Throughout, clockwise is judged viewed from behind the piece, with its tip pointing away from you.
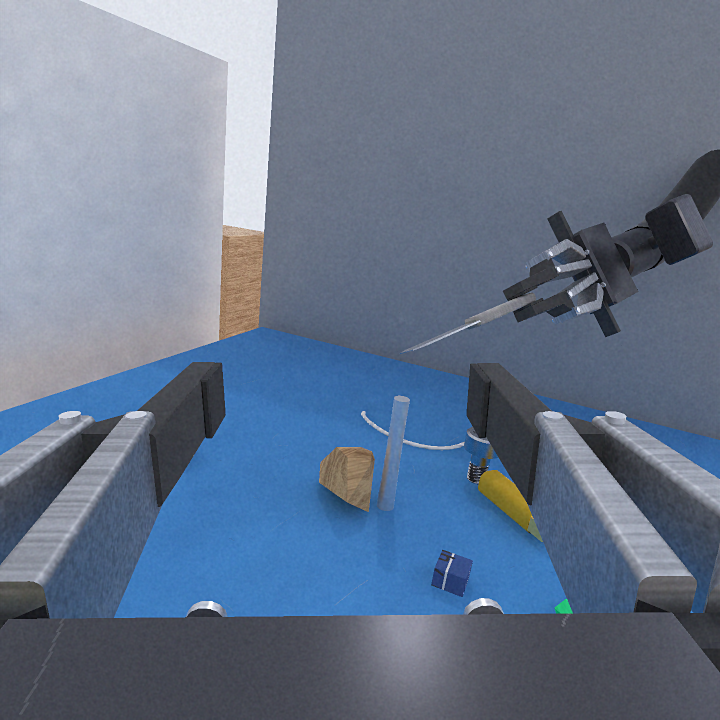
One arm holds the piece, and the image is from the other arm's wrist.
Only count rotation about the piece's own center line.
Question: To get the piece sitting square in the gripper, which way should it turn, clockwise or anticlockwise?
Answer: Clockwise
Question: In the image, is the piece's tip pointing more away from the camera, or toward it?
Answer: Toward
